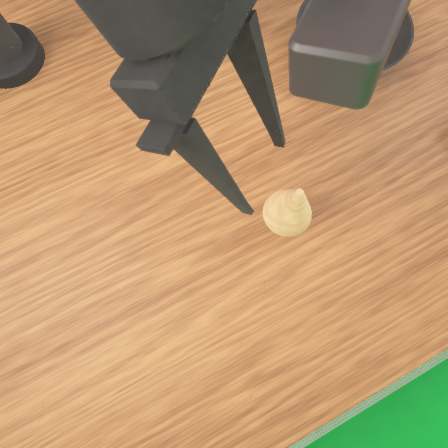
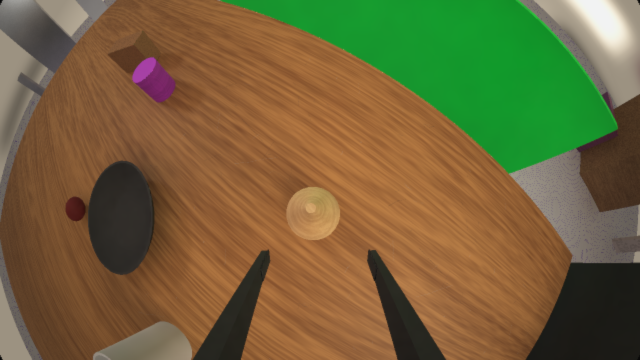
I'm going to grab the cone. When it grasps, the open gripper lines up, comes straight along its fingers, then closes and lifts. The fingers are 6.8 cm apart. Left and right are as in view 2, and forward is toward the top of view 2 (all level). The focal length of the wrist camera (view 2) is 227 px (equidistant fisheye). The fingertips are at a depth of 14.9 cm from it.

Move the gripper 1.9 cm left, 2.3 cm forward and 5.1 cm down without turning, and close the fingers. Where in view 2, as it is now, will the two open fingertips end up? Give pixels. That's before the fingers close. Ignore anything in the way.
(261, 223) and (334, 224)

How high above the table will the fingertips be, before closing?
2.8 cm

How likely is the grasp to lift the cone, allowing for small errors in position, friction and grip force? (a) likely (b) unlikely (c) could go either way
c

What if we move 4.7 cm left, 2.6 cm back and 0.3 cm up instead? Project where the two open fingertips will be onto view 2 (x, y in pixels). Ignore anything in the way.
(209, 284) and (300, 292)

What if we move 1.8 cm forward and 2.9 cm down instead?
(277, 229) and (360, 229)

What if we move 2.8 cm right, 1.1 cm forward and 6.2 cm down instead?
(312, 237) and (382, 235)

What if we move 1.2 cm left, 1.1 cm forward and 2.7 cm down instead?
(262, 237) and (345, 238)
